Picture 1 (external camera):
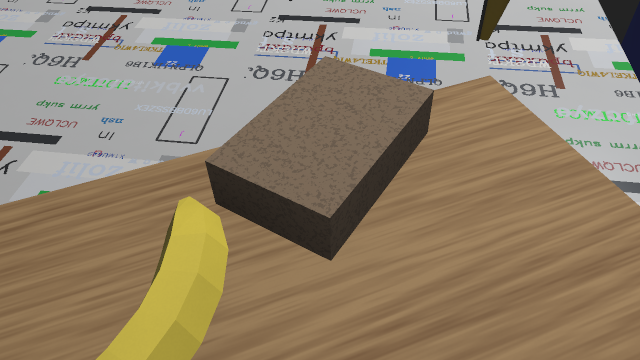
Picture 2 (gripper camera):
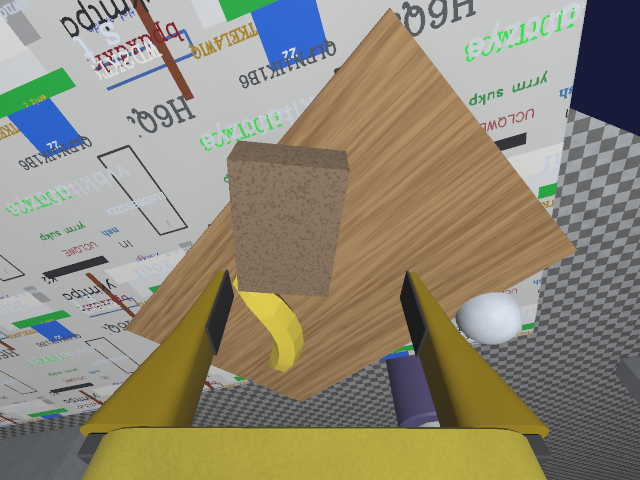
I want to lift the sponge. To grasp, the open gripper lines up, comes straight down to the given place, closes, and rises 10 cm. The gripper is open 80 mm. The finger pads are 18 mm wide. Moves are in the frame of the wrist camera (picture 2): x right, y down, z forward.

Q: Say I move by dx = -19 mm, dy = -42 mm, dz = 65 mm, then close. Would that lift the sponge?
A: Yes.

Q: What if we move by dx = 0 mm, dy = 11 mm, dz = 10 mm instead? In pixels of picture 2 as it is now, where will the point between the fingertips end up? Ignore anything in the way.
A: (317, 302)

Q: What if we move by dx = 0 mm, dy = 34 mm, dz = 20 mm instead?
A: (317, 342)

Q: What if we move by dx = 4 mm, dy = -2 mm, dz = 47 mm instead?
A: (324, 270)

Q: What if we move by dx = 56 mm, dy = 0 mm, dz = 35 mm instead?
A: (413, 275)
